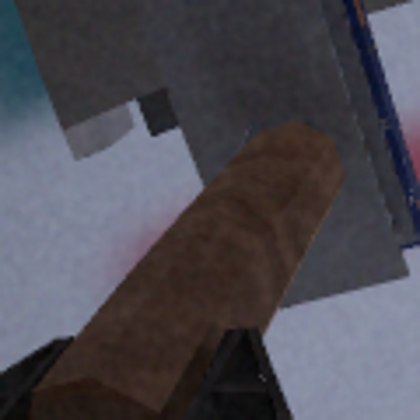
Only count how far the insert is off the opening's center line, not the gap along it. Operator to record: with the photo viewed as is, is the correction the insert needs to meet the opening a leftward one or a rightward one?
Leftward

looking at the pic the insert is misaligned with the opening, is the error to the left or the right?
to the right

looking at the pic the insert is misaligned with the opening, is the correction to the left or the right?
to the left
